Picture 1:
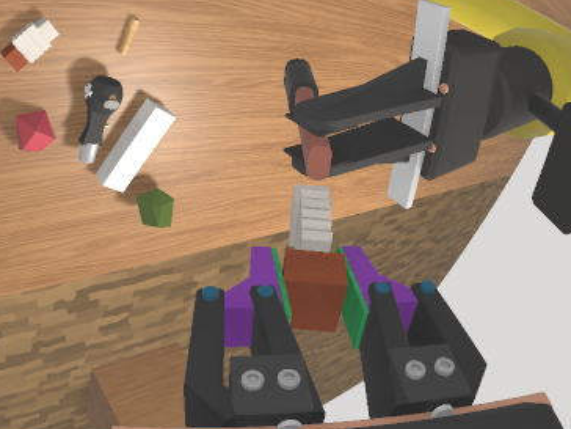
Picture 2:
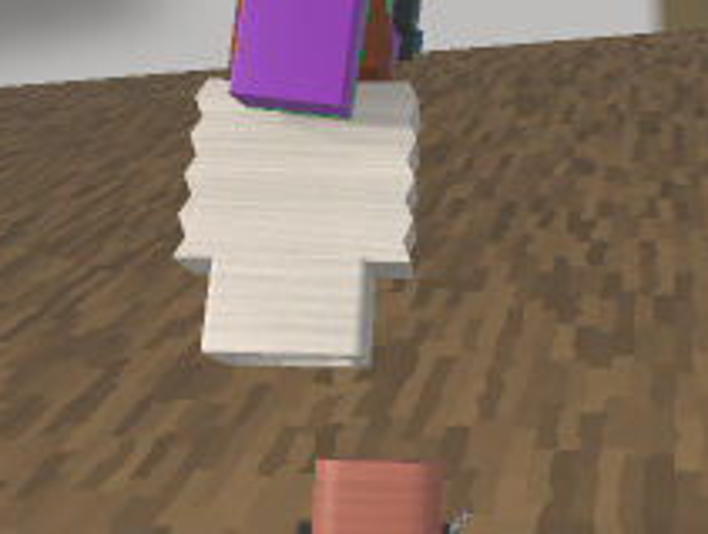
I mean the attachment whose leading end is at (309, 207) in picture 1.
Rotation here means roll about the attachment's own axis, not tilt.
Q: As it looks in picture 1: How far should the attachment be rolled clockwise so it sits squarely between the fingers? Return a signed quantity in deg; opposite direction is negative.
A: 1
